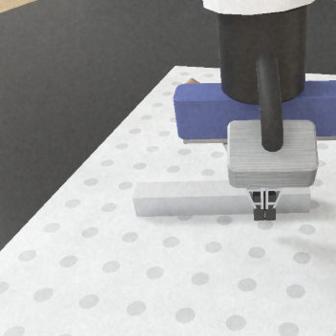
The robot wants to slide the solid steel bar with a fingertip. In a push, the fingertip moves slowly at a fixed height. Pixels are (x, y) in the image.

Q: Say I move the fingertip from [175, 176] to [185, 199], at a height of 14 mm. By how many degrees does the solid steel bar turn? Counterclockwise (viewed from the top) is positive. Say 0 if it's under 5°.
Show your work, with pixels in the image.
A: In the image, it goes mostly down.
The center of mass is at [223, 197].
The push's line passes left of the center of mass.
Pushing down, left of the center of mass, turns it counterclockwise.
Answer: 16
